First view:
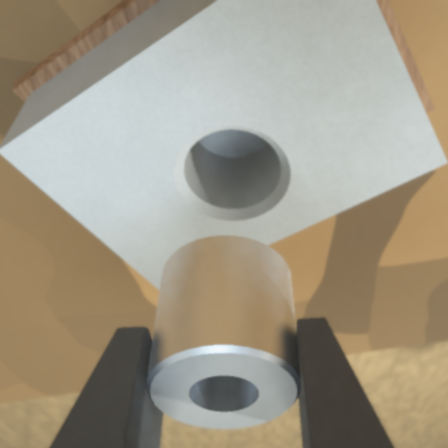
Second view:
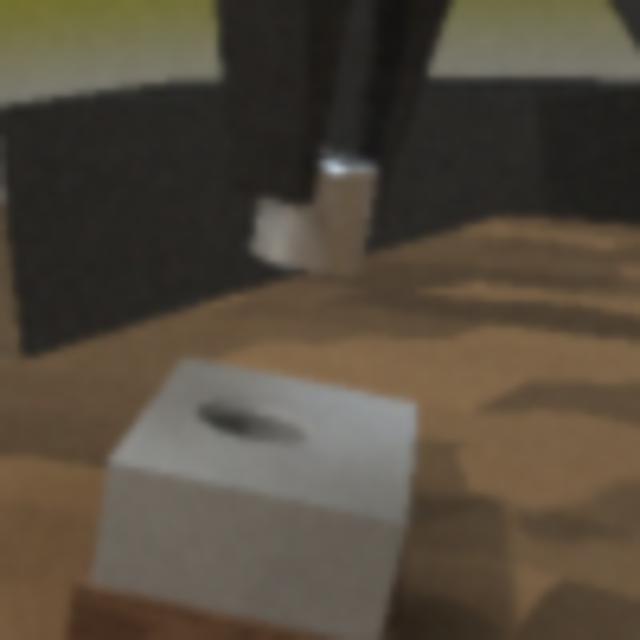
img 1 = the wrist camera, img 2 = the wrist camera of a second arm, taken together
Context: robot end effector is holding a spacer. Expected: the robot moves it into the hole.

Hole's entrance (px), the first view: [232, 177]
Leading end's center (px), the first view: [226, 282]
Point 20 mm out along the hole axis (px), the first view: [231, 239]
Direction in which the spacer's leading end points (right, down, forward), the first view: [-0.02, -0.70, 0.71]
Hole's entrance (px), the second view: [258, 421]
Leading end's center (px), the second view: [306, 259]
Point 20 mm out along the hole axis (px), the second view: [273, 328]
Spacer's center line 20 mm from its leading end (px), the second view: [322, 160]
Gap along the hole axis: 35.7 mm
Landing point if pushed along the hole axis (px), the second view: [277, 428]
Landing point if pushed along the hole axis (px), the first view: [229, 158]

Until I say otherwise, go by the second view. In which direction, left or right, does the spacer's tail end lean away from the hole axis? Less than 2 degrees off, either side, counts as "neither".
neither

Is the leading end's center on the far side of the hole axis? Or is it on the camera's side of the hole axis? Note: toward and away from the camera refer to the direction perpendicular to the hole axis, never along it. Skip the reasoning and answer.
Camera's side
